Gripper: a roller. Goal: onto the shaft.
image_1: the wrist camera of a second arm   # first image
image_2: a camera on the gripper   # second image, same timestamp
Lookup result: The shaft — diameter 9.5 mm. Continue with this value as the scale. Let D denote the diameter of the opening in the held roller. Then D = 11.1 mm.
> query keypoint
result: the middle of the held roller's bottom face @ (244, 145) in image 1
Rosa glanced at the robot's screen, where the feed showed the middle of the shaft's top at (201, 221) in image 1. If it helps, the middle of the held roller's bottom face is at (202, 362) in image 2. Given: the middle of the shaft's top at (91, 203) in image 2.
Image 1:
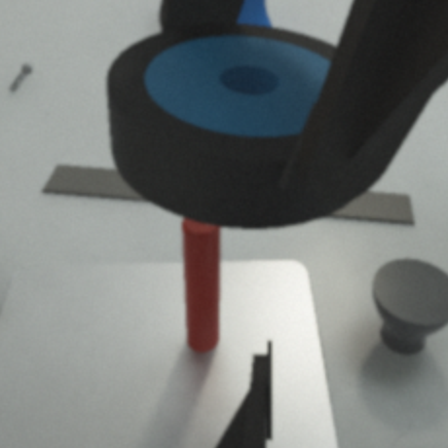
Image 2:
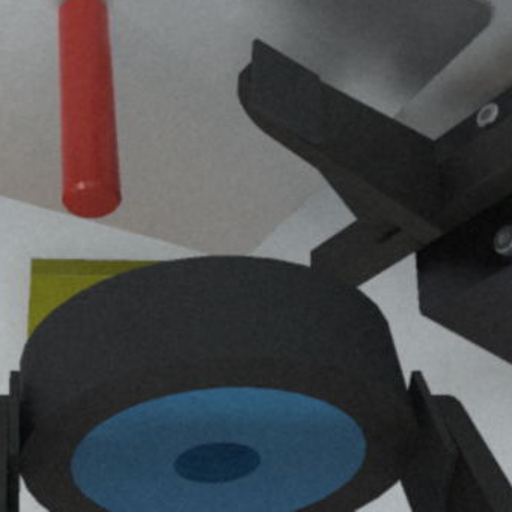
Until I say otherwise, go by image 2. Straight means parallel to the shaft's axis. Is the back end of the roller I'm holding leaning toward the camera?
Yes.
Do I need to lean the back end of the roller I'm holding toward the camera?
No.
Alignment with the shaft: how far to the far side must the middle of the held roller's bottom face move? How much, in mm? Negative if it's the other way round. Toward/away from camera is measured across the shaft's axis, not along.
1.5
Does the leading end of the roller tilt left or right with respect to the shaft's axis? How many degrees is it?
left, 1°
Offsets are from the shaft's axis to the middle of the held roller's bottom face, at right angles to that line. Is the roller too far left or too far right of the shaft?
right
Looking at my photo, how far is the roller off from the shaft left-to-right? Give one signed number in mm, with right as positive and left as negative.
+14.3 mm
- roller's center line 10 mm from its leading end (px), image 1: (247, 101)
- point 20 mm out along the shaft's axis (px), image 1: (200, 152)
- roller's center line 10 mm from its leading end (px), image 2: (212, 430)
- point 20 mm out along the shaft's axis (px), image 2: (97, 313)
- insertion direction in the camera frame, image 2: [0.00, -0.72, 0.69]
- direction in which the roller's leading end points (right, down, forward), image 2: [-0.01, -0.70, 0.72]
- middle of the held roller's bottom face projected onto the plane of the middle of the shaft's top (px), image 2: (182, 190)
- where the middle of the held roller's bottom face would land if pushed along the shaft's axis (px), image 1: (240, 254)
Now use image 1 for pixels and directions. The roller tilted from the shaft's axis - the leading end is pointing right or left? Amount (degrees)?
left, 2°
